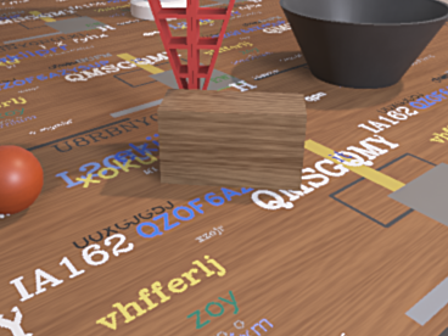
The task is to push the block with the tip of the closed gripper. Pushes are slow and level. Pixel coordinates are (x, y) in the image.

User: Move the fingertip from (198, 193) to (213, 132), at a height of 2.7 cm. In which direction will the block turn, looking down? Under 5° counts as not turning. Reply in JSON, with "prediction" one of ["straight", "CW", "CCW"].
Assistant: {"prediction": "CW"}
